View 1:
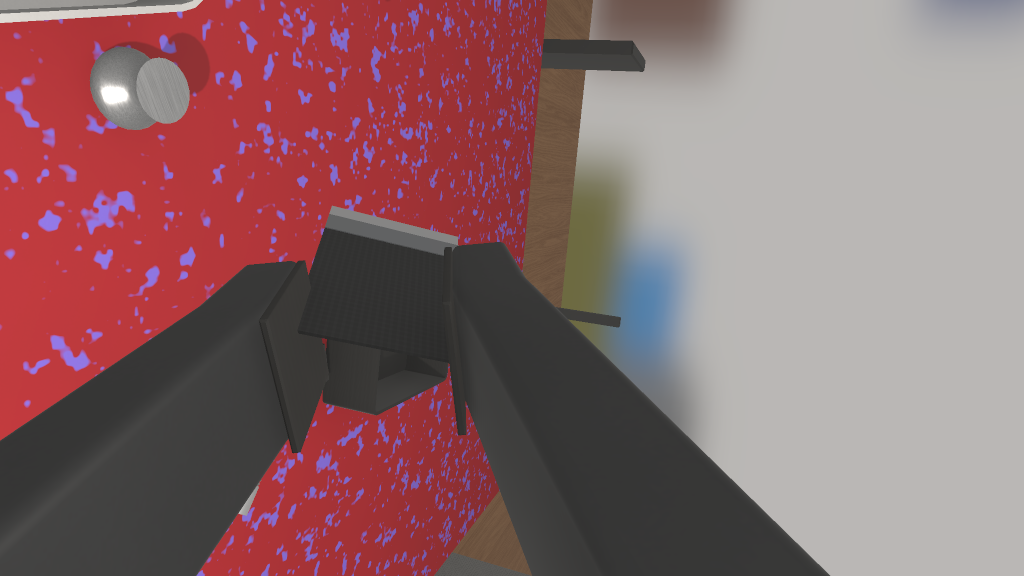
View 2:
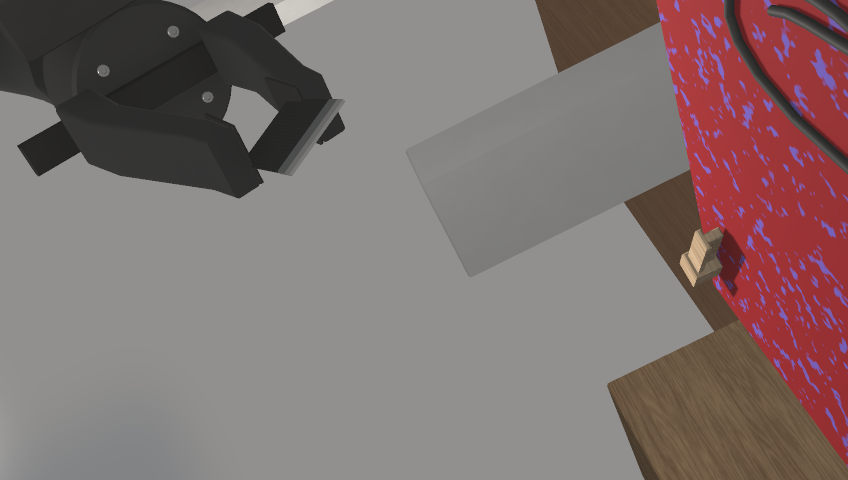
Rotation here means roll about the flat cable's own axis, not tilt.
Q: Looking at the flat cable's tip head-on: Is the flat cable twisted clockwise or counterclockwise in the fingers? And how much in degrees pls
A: counterclockwise, 21.5°
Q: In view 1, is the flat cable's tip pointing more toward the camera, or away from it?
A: away
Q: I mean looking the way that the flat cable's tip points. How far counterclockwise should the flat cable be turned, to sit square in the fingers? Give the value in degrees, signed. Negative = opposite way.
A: 21.5
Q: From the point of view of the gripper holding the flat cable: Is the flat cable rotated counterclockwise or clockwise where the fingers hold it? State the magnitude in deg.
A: clockwise, 21.5°
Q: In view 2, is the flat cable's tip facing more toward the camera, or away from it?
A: toward
